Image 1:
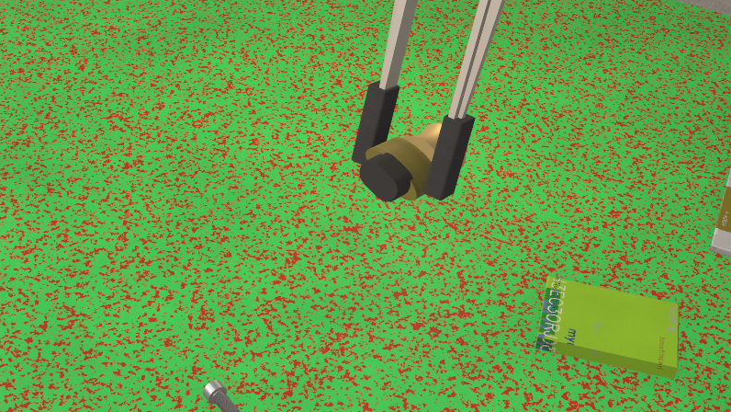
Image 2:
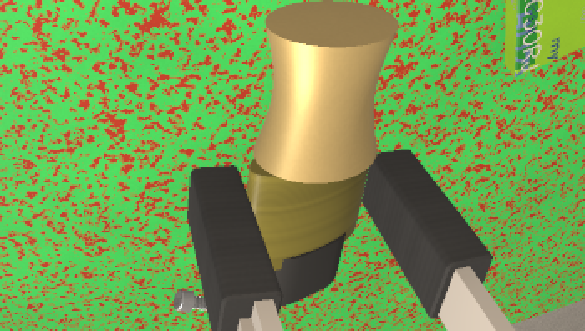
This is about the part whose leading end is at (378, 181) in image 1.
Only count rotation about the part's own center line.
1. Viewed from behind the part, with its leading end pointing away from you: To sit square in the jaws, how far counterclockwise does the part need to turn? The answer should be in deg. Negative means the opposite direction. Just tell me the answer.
-22
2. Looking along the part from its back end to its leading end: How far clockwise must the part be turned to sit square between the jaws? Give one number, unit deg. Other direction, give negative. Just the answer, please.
22
